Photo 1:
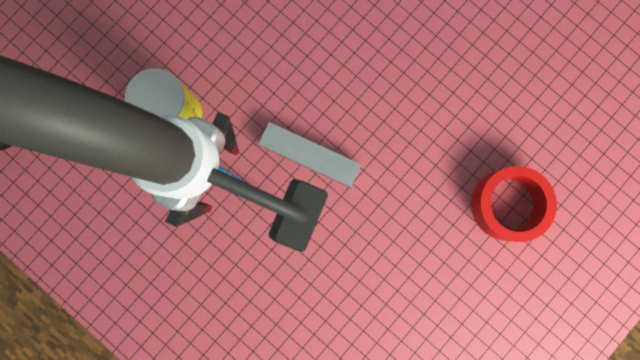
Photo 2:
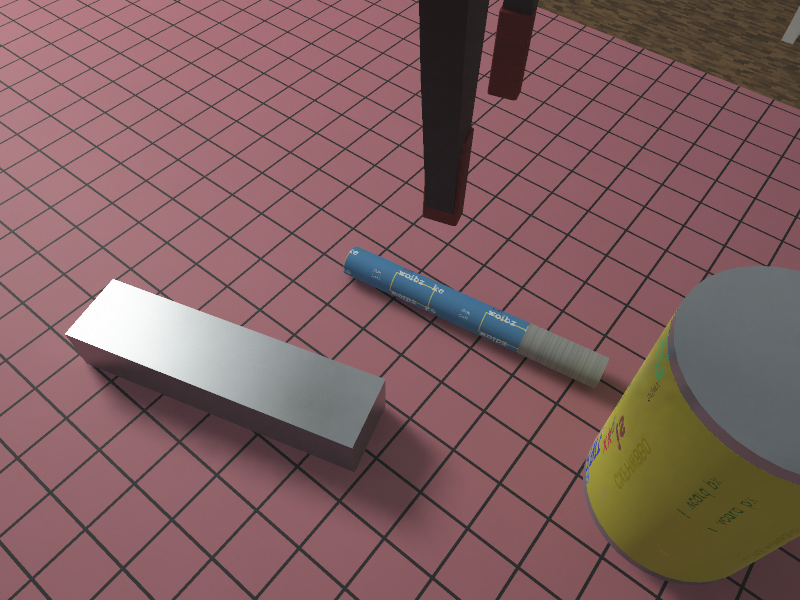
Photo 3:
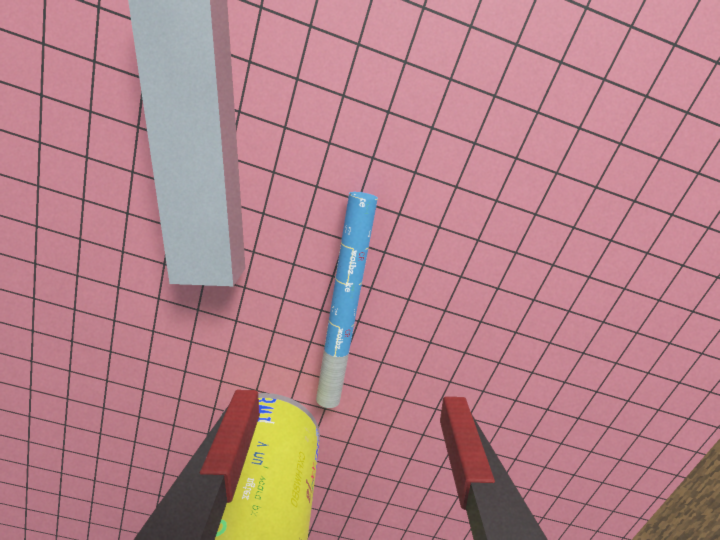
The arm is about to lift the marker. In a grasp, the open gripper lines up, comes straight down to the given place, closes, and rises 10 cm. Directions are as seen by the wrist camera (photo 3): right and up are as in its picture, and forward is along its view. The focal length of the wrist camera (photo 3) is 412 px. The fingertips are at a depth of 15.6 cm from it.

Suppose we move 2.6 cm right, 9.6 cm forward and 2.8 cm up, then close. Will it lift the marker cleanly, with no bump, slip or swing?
No

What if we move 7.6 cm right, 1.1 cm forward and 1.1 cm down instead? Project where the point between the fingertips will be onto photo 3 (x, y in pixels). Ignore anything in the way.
[537, 423]

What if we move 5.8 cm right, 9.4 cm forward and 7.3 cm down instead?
[448, 474]
